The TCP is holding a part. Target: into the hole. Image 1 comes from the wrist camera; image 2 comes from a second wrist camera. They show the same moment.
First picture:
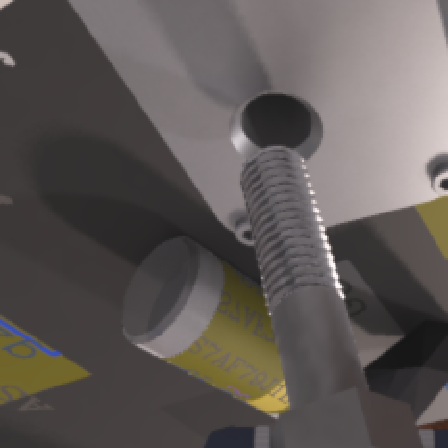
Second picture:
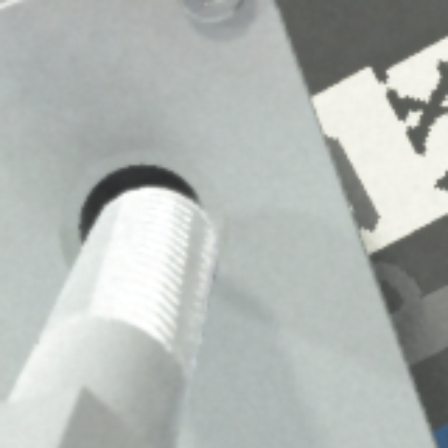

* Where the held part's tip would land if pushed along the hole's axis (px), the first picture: (274,137)
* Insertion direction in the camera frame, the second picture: [0.00, -0.20, 0.98]
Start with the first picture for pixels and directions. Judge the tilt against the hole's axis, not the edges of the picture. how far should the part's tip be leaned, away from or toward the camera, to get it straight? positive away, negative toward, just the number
-2°
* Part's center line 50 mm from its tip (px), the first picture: (334,419)
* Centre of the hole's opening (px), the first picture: (276,131)
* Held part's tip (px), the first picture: (272,172)
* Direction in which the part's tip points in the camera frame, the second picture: [0.21, -0.23, 0.95]
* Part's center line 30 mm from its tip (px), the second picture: (105,388)
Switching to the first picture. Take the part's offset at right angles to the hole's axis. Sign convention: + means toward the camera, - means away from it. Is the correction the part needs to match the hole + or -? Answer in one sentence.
The correction is +.
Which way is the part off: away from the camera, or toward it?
away
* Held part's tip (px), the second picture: (155,246)
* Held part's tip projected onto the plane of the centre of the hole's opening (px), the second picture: (148,219)
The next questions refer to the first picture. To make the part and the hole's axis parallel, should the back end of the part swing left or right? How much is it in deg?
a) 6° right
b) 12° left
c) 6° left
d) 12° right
b
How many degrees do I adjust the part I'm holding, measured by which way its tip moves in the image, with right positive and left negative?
12°
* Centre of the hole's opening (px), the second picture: (143,231)
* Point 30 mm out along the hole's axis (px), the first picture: (271,266)
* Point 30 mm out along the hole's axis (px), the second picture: (175,350)
